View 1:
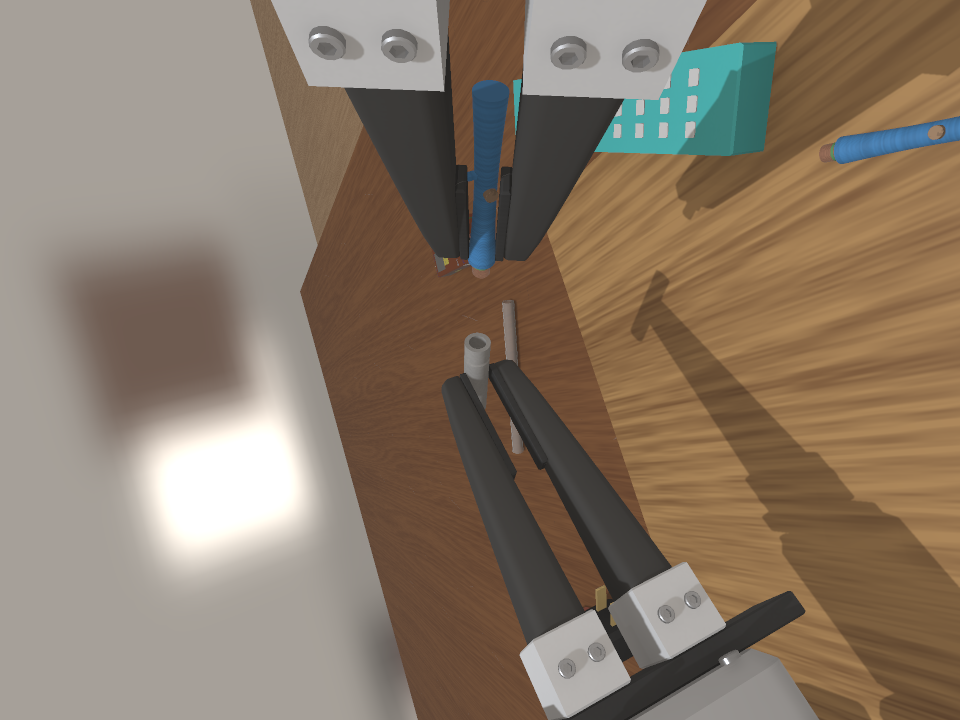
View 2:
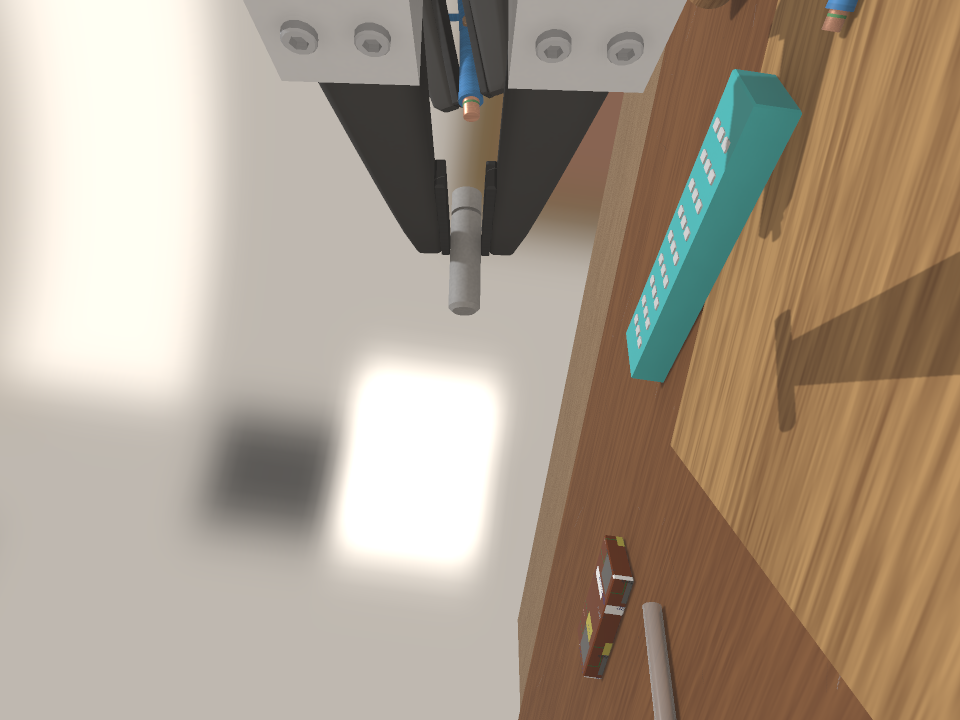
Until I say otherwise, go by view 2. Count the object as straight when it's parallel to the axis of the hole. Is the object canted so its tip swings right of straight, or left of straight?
Right
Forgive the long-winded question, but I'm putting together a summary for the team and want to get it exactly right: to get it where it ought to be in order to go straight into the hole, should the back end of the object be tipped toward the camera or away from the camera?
Away
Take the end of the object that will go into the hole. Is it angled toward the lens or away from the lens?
Away from the lens
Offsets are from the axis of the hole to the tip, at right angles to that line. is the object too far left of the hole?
no
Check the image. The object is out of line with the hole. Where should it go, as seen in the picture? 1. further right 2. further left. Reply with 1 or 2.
2
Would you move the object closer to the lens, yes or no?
Yes
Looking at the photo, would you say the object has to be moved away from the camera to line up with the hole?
No
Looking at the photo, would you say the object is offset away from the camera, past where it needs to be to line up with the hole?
Yes
